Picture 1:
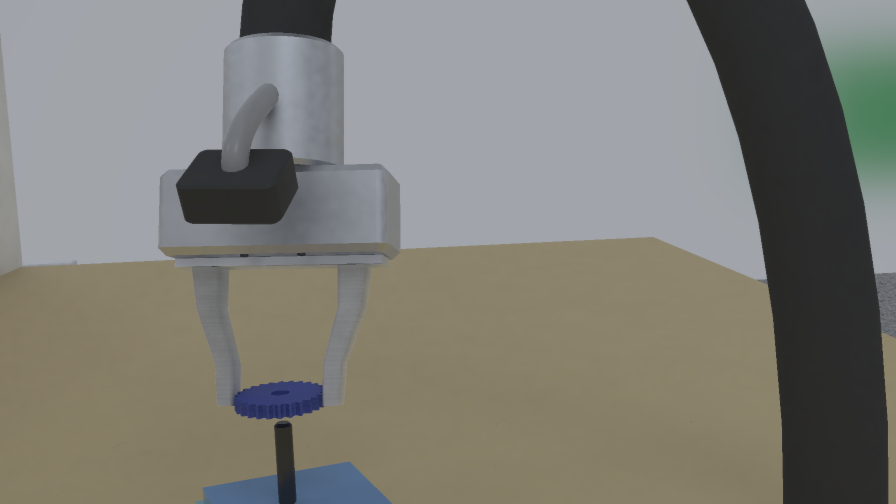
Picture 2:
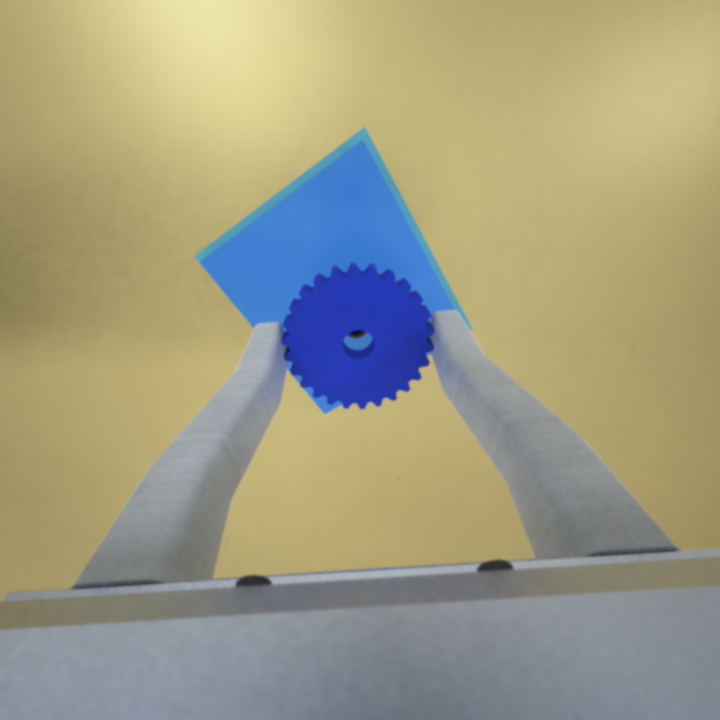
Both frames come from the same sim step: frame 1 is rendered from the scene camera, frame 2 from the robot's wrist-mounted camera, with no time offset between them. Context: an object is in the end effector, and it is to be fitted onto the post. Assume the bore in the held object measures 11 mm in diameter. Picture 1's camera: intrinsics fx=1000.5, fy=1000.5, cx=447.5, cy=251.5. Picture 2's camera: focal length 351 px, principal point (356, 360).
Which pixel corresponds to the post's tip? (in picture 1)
(282, 422)

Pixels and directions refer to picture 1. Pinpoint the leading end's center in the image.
(280, 405)

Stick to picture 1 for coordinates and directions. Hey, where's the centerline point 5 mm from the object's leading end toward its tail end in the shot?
(280, 397)

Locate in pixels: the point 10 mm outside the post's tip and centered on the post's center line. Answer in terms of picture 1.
(281, 406)

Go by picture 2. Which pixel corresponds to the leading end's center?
(357, 336)

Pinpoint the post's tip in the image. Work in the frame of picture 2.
(355, 327)

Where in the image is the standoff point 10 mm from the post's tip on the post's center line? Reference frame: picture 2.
(356, 336)

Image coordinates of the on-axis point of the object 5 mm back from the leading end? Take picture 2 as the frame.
(358, 341)

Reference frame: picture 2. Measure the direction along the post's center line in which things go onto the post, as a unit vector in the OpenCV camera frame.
[-0.03, -0.43, 0.90]

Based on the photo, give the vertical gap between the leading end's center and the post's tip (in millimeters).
10 mm

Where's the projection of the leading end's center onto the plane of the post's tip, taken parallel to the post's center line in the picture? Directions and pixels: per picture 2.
(357, 327)

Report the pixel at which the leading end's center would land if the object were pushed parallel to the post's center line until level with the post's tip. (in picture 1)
(281, 422)

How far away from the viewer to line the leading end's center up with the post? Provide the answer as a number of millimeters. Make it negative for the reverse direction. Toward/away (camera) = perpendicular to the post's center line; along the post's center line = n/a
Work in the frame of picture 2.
0
